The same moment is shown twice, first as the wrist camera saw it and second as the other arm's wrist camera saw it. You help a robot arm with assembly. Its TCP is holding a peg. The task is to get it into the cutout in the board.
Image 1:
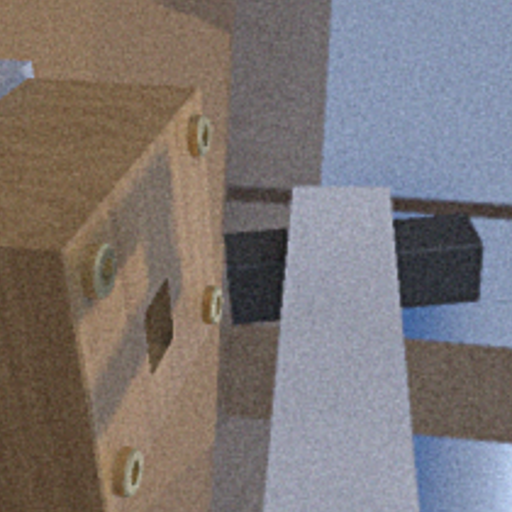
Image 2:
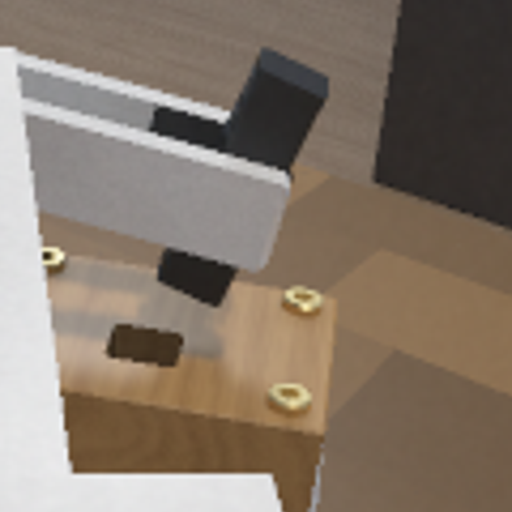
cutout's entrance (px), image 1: (159, 326)
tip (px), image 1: (227, 279)
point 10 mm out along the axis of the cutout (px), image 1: (229, 332)
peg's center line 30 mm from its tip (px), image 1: (438, 260)
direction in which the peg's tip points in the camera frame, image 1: [-0.99, 0.09, -0.13]
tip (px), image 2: (190, 279)
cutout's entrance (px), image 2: (145, 345)
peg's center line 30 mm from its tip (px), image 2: (278, 103)
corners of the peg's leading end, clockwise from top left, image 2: (162, 251), (224, 278), (219, 309), (155, 281)
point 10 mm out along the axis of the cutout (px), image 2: (152, 283)
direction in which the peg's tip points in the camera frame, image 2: [-0.33, 0.77, 0.55]
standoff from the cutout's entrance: 0.9 cm
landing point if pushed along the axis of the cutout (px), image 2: (183, 332)
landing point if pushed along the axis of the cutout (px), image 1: (166, 274)
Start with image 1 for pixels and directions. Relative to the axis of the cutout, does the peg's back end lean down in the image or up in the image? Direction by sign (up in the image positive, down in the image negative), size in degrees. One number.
10
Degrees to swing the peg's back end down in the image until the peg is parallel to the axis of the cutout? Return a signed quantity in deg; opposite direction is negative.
10
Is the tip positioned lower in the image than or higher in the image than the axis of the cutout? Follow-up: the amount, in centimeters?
higher, 0.7 cm
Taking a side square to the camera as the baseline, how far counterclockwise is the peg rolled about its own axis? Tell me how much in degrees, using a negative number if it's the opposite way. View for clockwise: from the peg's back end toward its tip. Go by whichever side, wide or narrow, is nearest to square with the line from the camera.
32
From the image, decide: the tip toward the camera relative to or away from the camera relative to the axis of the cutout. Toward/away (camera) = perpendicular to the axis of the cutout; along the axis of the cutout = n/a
away
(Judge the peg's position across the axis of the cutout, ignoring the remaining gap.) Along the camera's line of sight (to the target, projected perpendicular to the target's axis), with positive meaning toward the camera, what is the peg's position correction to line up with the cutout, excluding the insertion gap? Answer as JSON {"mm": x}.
{"mm": 1}
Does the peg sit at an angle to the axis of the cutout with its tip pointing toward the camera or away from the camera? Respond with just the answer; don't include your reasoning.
toward
